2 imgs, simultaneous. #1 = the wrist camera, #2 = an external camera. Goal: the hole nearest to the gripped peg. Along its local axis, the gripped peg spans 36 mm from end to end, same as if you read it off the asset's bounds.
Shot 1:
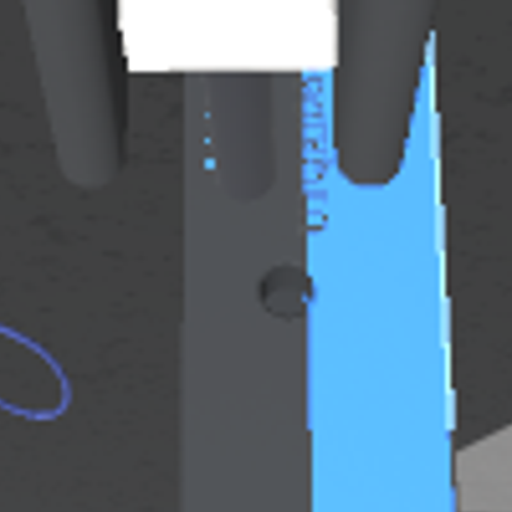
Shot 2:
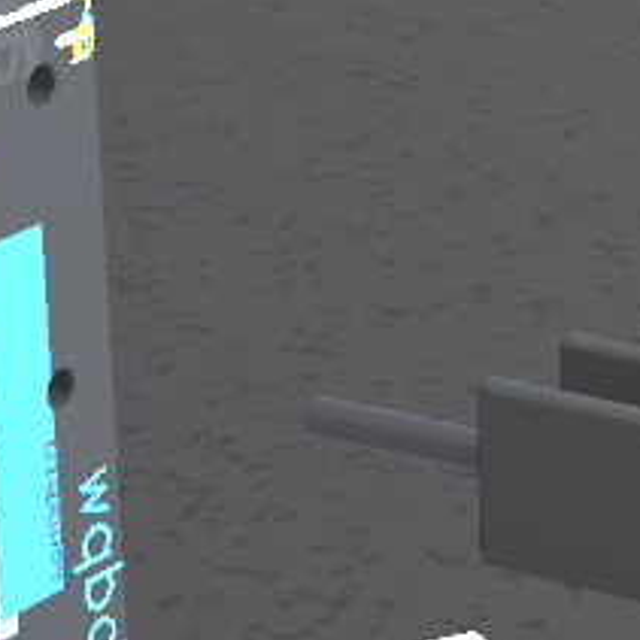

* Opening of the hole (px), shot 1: (287,288)
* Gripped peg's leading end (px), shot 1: (245,172)
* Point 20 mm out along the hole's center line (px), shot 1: (291,206)
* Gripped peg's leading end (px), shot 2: (315,416)
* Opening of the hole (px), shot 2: (61,390)
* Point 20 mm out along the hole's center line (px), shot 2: (205,423)
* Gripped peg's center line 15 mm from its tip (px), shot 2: (433,441)
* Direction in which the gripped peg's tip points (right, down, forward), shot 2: [-0.81, -0.22, 0.54]
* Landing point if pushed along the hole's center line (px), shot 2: (80,363)
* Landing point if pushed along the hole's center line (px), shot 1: (247,312)
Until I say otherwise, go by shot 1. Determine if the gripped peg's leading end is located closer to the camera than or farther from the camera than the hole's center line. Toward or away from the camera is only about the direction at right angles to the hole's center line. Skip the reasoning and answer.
Closer
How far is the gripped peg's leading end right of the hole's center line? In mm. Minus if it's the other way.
-3.4
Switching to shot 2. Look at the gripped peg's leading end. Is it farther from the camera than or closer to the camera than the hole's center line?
Farther
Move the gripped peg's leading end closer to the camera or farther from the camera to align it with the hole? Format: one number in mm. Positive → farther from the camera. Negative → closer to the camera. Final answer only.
-2.2
